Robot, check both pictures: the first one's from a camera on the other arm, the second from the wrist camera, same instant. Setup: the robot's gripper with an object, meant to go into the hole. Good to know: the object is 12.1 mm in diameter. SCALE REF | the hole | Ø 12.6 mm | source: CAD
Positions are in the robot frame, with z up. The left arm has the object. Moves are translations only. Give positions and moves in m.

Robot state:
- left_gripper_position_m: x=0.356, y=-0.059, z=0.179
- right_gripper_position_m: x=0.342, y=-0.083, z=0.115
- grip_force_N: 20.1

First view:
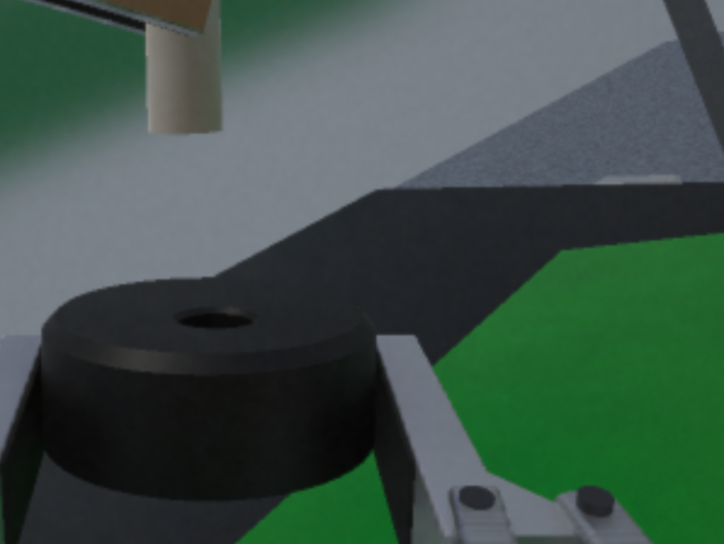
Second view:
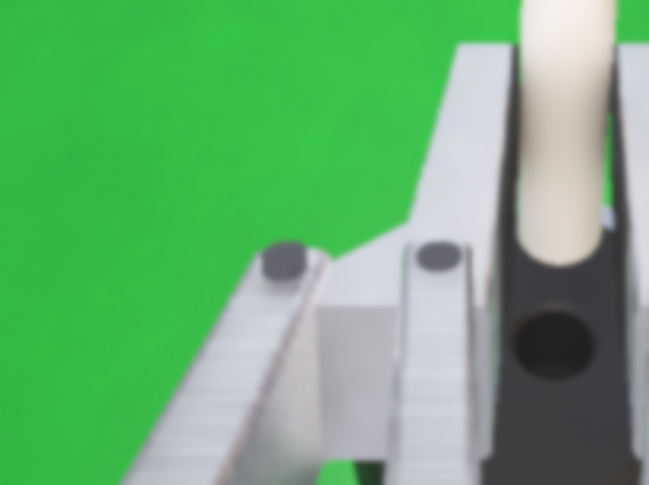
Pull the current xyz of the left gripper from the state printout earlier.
x=0.356, y=-0.059, z=0.179

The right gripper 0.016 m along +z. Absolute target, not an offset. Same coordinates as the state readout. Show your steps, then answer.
Now at x=0.342, y=-0.083, z=0.115
Move by x=0.000, y=0.000, z=0.016
x: 0.342 + 0.000 = 0.342
y: -0.083 + 0.000 = -0.083
z: 0.115 + 0.016 = 0.131
Answer: x=0.342, y=-0.083, z=0.131

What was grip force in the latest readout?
20.1 N
